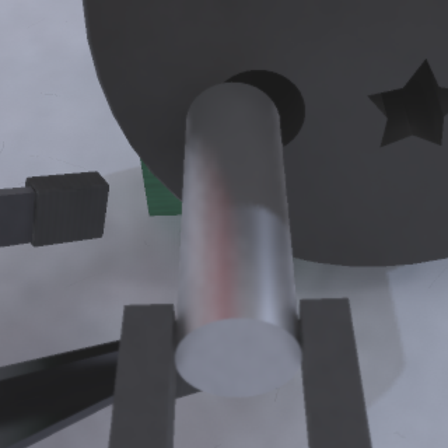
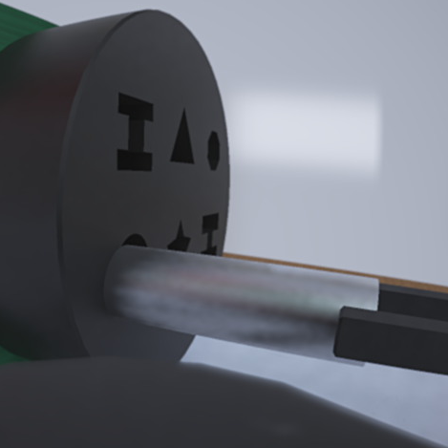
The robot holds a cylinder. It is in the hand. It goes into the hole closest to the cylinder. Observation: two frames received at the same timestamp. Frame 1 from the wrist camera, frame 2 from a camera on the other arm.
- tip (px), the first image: (233, 124)
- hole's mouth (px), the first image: (257, 114)
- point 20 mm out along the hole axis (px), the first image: (260, 157)
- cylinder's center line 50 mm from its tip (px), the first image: (235, 244)
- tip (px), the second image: (123, 281)
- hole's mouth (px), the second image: (132, 269)
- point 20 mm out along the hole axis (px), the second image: (182, 277)
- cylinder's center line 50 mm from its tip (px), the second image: (261, 305)
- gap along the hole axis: 0.1 mm
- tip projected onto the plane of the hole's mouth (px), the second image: (123, 281)
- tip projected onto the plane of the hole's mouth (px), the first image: (233, 124)
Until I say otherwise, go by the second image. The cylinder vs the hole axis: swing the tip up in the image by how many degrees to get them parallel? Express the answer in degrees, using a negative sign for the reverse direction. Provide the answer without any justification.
0.0
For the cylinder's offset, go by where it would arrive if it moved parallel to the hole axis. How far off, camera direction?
5.9 mm too close to the camera.
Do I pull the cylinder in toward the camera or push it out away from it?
Push it out away from the camera, 5.9 mm.
